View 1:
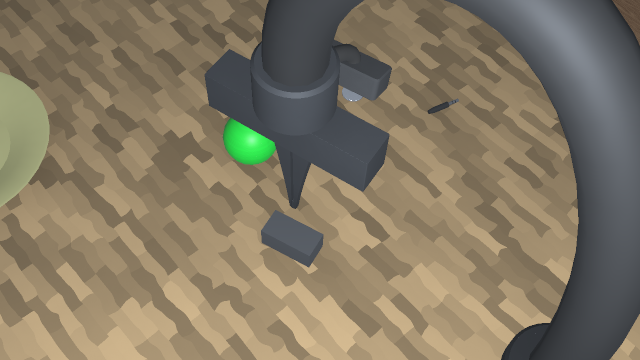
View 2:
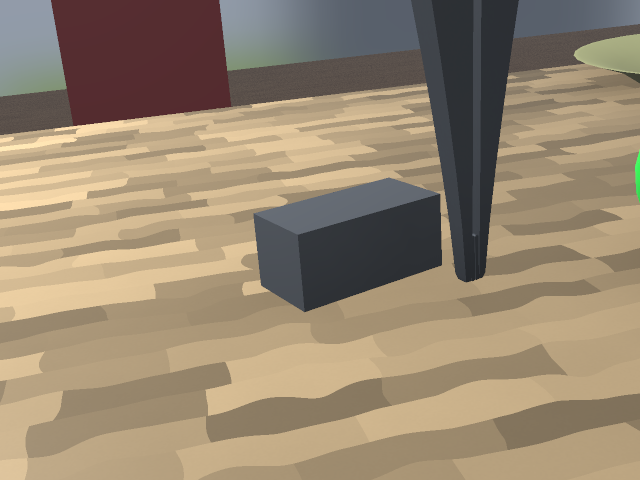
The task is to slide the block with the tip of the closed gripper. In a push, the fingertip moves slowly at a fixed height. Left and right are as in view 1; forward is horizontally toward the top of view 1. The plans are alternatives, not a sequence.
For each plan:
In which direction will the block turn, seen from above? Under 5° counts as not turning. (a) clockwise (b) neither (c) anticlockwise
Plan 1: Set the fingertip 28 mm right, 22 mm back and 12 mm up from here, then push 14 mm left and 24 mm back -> a
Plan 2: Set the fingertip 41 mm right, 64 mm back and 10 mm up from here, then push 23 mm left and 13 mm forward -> b
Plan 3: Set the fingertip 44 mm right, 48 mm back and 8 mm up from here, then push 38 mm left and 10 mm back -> a
